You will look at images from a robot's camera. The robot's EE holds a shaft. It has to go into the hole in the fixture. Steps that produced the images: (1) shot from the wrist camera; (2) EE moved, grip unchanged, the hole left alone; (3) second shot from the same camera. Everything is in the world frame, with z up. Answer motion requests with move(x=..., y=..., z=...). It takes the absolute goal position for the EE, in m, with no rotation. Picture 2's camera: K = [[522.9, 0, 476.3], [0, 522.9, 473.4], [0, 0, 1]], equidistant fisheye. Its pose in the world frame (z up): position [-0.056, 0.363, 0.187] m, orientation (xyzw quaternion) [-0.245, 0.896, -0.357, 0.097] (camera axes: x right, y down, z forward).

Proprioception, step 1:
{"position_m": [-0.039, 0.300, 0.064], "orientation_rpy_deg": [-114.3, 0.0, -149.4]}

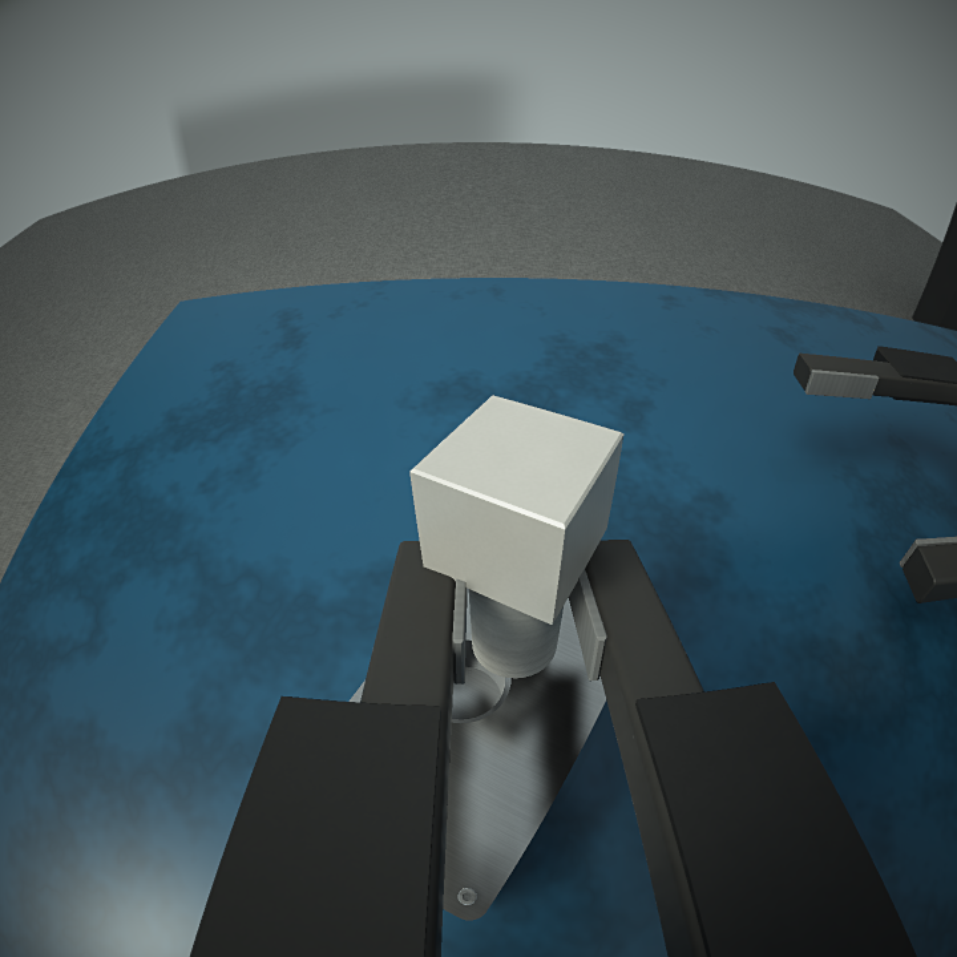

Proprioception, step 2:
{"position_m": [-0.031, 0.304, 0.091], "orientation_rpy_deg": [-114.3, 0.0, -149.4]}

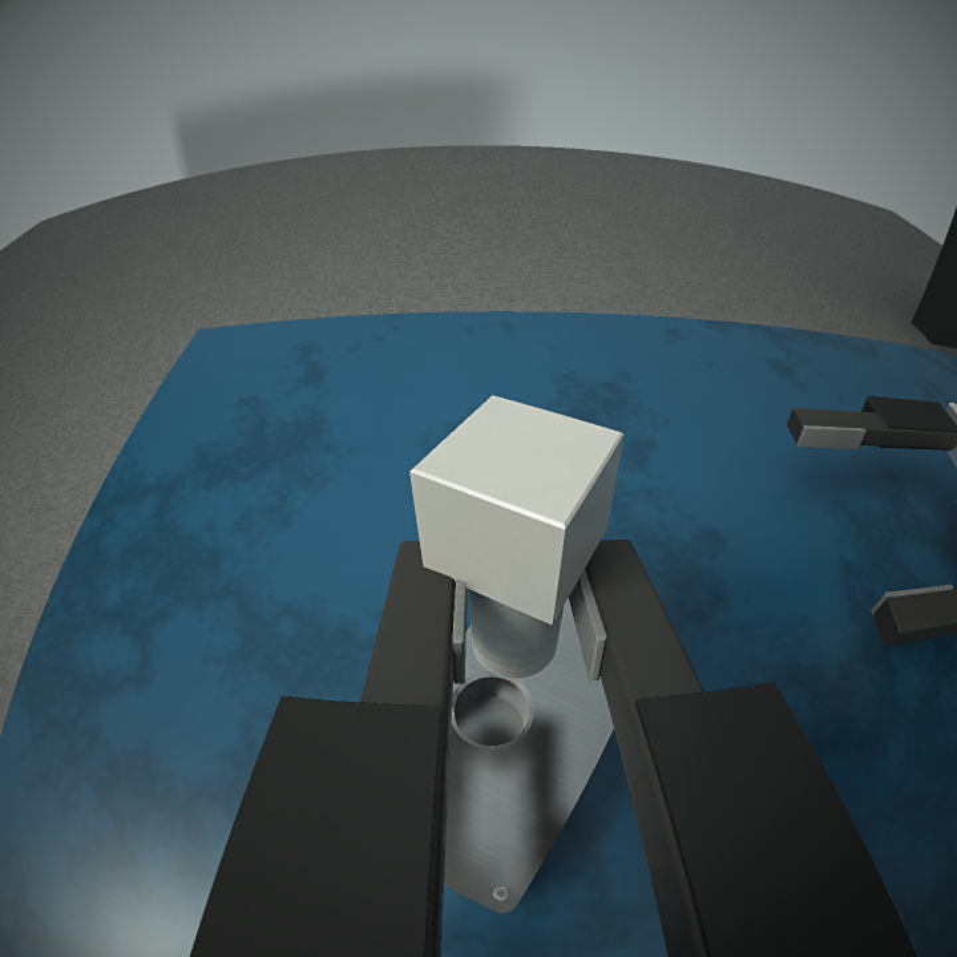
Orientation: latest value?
[-114.3, 0.0, -149.4]
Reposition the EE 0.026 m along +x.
move(x=-0.005, y=0.304, z=0.091)
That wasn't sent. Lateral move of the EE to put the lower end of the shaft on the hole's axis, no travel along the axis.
move(x=-0.030, y=0.313, z=0.091)
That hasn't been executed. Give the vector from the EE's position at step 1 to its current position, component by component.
[0.008, 0.004, 0.027]
